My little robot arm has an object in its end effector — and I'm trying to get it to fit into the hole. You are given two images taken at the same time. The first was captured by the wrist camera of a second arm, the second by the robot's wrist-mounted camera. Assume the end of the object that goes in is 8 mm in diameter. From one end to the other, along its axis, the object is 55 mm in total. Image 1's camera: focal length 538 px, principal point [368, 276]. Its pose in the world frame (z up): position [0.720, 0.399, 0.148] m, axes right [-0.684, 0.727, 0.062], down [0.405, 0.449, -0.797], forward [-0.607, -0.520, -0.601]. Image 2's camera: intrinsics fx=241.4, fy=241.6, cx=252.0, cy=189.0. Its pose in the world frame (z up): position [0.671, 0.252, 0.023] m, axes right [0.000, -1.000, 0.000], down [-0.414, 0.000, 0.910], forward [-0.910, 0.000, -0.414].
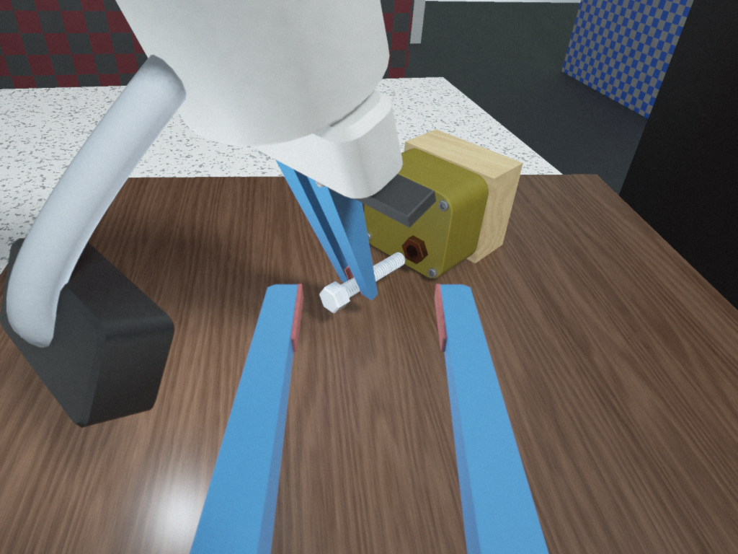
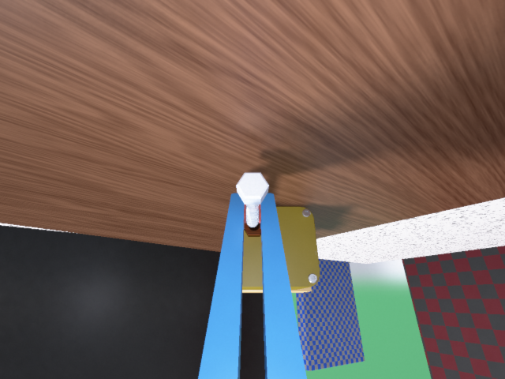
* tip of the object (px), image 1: [400, 258]
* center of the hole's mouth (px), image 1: [411, 251]
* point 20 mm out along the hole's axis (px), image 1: [388, 265]
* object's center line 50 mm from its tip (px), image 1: [335, 297]
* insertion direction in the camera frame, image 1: [0.68, -0.40, 0.61]
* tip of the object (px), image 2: [252, 221]
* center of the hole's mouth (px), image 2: [254, 224]
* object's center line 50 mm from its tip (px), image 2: [252, 188]
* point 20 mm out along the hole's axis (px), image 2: [254, 215]
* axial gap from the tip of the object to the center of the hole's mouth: 11.8 mm
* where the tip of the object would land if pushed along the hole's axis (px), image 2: [252, 226]
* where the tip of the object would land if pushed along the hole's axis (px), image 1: [413, 250]

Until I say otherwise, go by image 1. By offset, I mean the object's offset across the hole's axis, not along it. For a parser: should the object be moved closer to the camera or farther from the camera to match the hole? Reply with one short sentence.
It should be moved farther from the camera.

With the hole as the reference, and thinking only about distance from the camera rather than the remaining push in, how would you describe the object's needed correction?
Further from the camera

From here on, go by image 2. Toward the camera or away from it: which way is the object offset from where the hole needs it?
Toward

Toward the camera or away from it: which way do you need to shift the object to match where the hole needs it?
Away
